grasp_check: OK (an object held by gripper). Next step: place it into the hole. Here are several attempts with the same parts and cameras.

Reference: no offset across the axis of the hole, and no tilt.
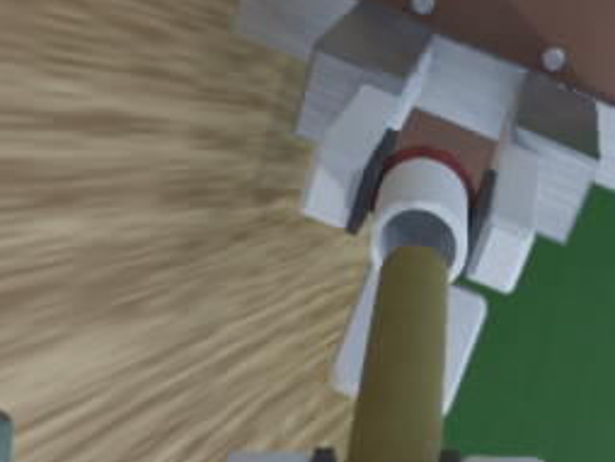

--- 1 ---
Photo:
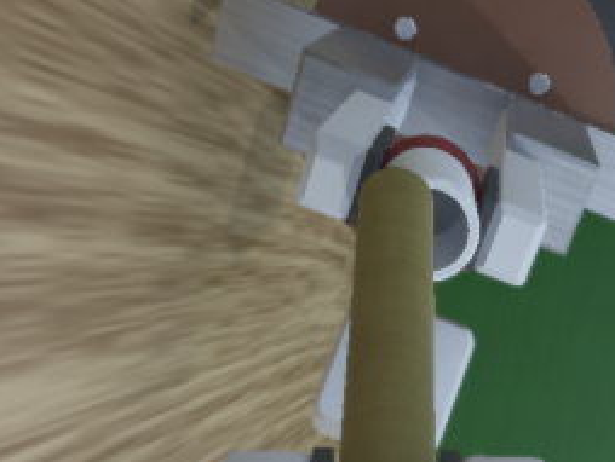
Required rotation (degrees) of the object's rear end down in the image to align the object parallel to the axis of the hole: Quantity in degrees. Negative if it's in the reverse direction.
-16
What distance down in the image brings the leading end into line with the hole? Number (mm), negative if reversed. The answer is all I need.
5.6
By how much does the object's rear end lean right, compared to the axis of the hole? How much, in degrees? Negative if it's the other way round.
-1
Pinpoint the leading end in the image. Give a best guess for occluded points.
(396, 199)
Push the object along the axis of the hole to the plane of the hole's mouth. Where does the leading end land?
(396, 193)
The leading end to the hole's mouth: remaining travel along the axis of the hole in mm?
3.5 mm

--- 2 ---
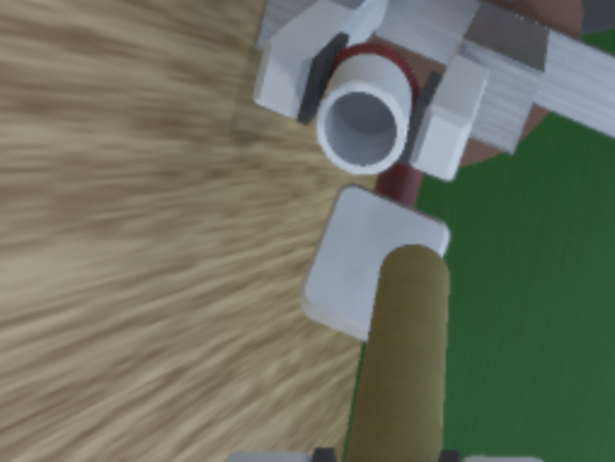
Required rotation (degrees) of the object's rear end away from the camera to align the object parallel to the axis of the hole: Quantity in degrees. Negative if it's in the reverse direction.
0
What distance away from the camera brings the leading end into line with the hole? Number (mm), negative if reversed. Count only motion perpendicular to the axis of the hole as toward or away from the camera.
-8.2
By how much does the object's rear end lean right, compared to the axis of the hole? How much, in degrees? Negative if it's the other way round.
0
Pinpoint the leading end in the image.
(414, 276)
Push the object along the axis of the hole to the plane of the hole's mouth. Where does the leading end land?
(423, 193)
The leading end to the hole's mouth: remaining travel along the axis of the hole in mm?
37.1 mm

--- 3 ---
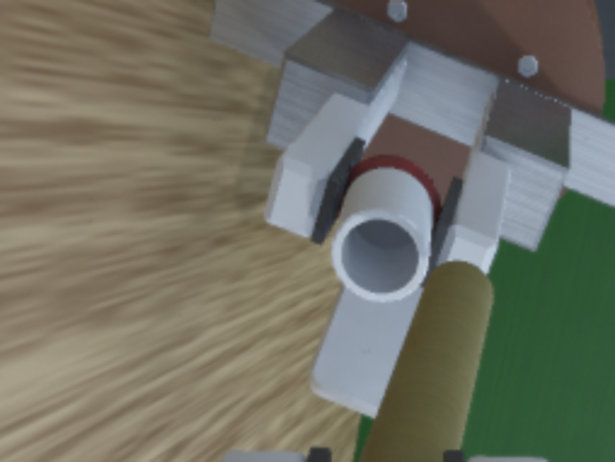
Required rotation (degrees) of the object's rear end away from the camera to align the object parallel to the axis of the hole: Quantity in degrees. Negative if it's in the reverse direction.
2
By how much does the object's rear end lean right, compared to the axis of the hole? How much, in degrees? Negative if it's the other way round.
-6
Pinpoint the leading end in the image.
(459, 292)
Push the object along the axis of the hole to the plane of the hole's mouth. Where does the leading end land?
(460, 261)
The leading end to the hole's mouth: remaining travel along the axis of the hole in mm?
12.4 mm

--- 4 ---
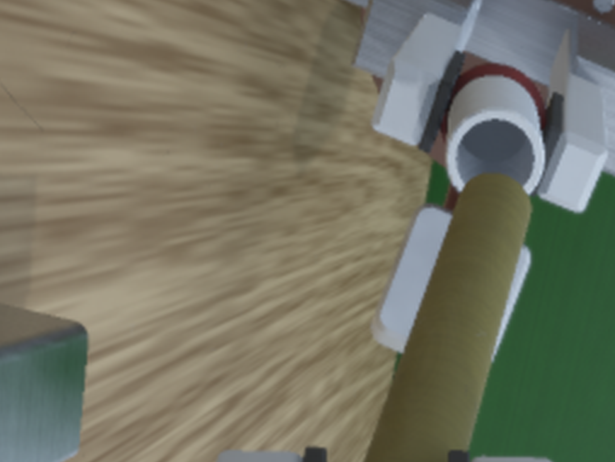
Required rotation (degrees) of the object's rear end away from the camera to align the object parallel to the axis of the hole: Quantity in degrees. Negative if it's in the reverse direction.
-11
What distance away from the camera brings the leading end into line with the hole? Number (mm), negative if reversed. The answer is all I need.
-0.1
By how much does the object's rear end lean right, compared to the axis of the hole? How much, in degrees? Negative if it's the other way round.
-11
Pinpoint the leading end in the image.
(495, 204)
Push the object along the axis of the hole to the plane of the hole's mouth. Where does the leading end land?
(493, 160)
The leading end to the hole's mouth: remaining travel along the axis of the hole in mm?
20.4 mm

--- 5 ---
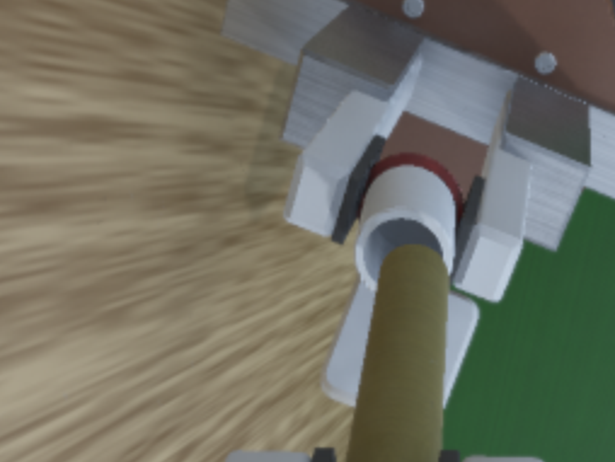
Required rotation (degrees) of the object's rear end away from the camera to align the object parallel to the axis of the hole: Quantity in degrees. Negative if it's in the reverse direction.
0
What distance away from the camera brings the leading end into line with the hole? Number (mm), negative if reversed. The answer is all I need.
0.5
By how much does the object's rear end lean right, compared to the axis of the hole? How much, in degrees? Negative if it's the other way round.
0
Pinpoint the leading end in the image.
(414, 276)
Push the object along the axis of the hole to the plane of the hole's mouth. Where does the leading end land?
(416, 255)
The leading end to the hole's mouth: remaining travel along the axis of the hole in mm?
7.9 mm

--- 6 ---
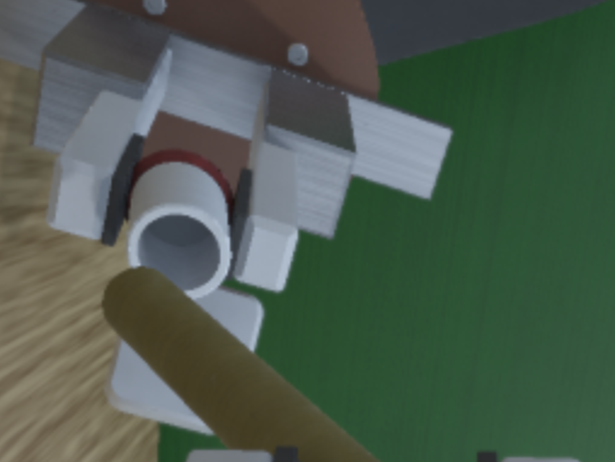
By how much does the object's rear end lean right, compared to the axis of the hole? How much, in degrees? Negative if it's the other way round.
22
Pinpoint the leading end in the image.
(138, 301)
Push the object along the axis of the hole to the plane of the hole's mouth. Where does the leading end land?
(141, 253)
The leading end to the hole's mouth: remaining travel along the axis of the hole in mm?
18.3 mm

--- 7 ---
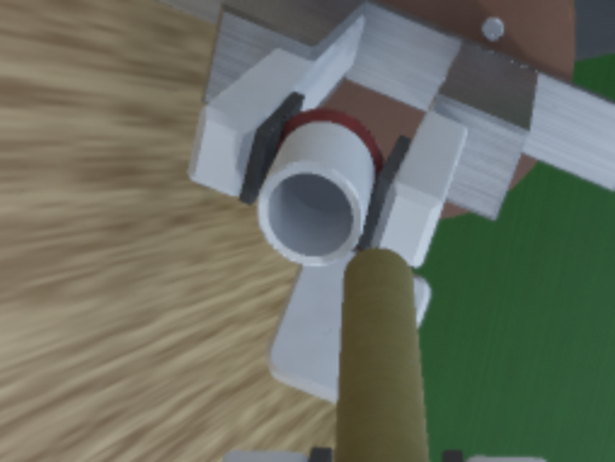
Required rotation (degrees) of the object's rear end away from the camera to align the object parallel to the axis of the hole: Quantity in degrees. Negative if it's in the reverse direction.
2
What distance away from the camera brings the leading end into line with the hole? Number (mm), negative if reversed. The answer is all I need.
-5.6
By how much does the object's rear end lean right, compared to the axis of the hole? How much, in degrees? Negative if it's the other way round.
4
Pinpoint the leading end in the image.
(378, 279)
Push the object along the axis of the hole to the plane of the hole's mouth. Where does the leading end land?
(379, 274)
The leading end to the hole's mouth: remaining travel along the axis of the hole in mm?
1.9 mm
